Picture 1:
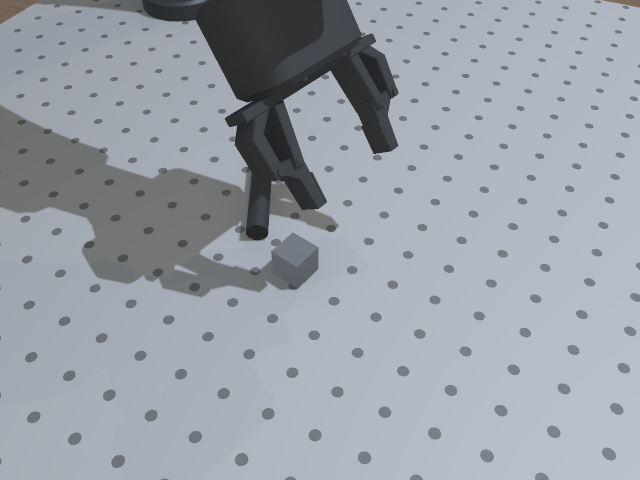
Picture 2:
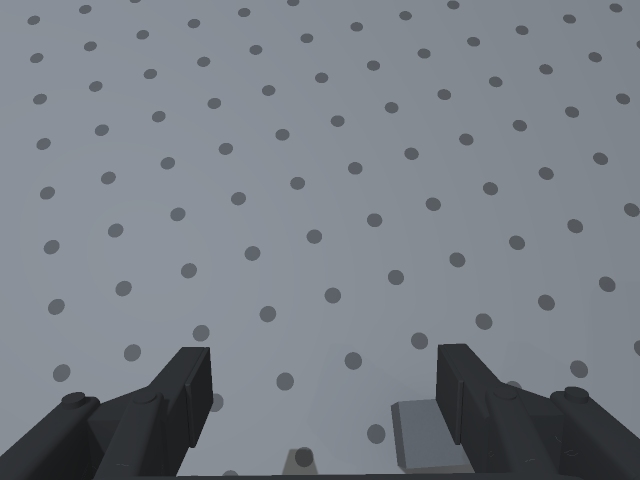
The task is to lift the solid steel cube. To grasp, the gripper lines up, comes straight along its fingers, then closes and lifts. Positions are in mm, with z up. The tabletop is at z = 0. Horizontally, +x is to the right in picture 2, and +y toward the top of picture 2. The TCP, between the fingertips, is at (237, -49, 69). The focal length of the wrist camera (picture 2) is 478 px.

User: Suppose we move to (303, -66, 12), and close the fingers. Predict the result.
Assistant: A finger hits the solid steel cube on the way in.

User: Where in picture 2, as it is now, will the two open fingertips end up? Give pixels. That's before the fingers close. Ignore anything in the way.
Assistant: (416, 439) and (584, 437)

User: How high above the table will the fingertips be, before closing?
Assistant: 12 mm

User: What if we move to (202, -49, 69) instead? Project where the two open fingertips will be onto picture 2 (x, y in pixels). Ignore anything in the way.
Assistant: (88, 375) and (312, 372)

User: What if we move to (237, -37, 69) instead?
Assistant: (215, 333) and (432, 330)

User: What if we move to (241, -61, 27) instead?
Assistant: (245, 425) and (425, 423)

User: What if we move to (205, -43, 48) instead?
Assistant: (129, 363) and (321, 360)
